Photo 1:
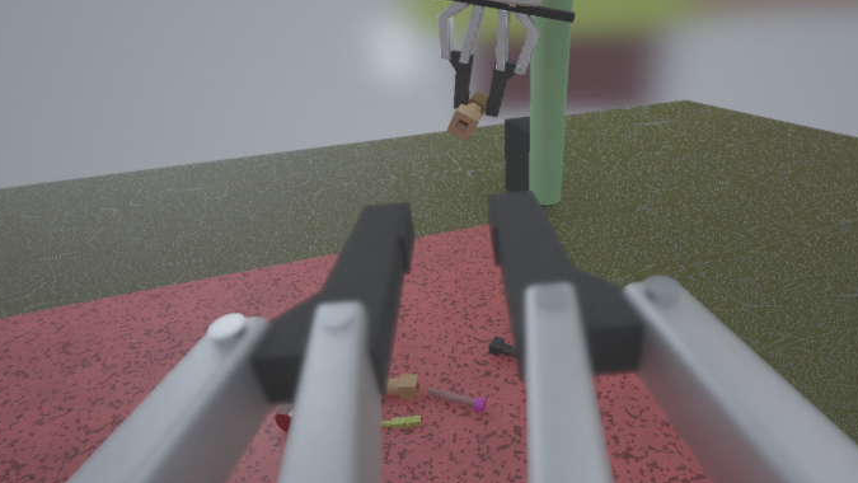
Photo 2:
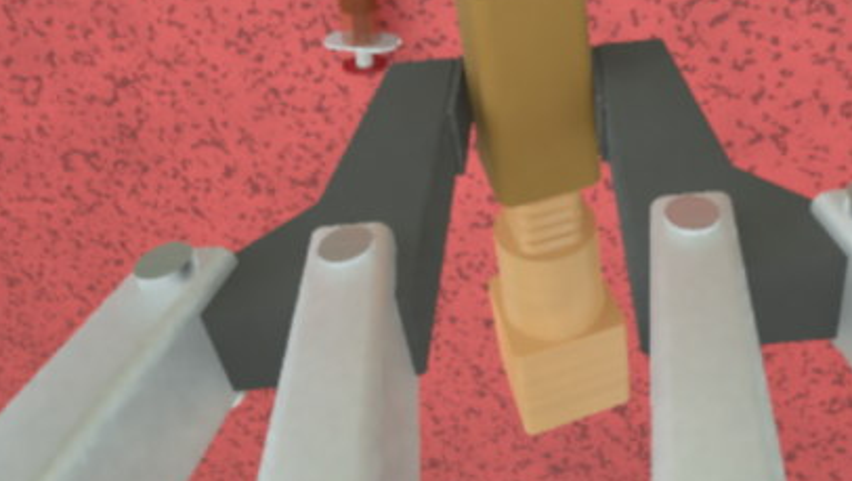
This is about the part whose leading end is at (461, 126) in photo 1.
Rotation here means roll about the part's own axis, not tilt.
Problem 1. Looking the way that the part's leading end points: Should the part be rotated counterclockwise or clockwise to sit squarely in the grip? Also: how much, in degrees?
16 degrees clockwise
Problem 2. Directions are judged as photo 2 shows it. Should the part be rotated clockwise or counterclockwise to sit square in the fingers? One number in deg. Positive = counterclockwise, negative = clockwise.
-16
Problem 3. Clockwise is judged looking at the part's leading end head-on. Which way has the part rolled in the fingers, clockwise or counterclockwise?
clockwise
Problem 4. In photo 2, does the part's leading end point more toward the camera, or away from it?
away
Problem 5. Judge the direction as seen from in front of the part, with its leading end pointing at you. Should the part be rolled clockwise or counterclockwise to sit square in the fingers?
counterclockwise
